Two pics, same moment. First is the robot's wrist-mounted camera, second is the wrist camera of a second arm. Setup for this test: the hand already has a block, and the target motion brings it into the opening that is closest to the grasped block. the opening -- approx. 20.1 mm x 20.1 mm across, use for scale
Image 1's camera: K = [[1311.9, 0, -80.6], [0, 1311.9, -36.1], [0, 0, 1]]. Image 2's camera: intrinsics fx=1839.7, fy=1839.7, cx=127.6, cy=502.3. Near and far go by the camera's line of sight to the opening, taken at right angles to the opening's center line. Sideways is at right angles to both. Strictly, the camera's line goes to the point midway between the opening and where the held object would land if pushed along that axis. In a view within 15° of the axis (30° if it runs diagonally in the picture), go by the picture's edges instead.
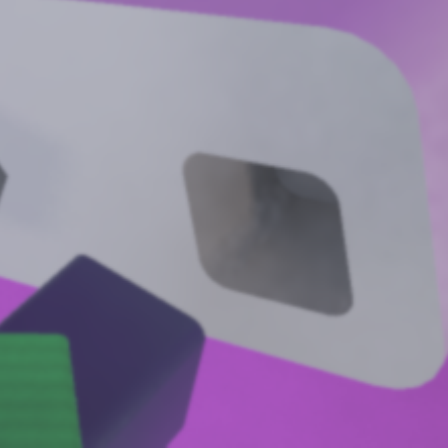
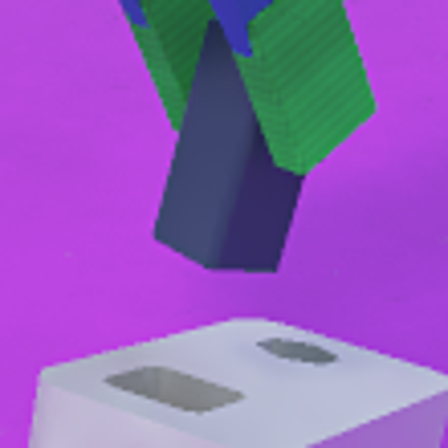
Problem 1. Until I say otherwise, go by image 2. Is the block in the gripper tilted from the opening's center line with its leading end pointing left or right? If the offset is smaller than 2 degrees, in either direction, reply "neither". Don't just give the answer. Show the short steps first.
Leading end at [214, 254]
20 mm back along its center line: [246, 140]
If it were straight, that would be at [236, 137]
The difference has a component of 9.8 px right
At about 6.05 px/mm, that's 9.8 / 6.05 = 1.6 mm
Its back end leans asin(1.6 / 20) = 5° that way, so its leading end points left
Answer: Left

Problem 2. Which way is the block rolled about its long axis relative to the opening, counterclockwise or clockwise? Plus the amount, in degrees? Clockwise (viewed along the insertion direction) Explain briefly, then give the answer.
Across its leading end, its midline runs from [183, 237] to [246, 272]
Matched to the opening, that would run from [173, 237] to [256, 271]
So it's rolled about 19° clockwise
Answer: 19 degrees clockwise

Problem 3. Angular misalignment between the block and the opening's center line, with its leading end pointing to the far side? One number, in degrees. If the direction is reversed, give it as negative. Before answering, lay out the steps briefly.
If it were straight, the block would be seen about 79° from end-on
It's seen about 76° from end-on
Its back end leans 79 - 76 = 3° to the near side, so its leading end points to the far side
Answer: 3

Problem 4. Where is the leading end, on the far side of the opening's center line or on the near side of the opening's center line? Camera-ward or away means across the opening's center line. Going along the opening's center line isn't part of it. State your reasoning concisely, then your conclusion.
Image 2: leading end at [214, 254], opening at [175, 388]
Image 1: leading end at [128, 341], opening at [265, 233]
Let g be the gap along the axis, d the offset away from image 2's camera, and s the offset to the right in image 2
s ≈ 2.3 mm
In image 2 it looks 23.4 mm out along the axis: 0.96 g + 0.27 d = 23.4
In image 1 it looks -4.0 mm across the axis (right is positive): -0.44 d - 0.9 s = -4.0
Solving: g = 23.1 mm, d = 4.4 mm
Answer: Far side

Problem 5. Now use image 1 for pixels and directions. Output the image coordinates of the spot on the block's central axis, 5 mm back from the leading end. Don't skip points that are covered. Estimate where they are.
[104, 366]

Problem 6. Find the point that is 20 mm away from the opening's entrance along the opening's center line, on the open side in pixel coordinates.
[182, 336]

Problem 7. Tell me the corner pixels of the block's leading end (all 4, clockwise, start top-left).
[75, 246], [210, 325], [182, 437], [56, 356]

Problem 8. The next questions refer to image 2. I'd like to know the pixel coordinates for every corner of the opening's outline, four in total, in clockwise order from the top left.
[95, 380], [155, 363], [253, 396], [196, 415]

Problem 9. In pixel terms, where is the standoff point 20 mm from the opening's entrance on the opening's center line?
[196, 275]

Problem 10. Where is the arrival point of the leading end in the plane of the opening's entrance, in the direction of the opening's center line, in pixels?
[189, 384]

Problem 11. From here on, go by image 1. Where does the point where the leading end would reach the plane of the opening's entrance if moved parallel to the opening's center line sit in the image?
[227, 225]

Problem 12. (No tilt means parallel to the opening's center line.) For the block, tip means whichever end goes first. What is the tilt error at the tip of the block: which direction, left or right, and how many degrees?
Right, 3°

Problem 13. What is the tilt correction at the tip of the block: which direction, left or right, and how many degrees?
Left, 3°
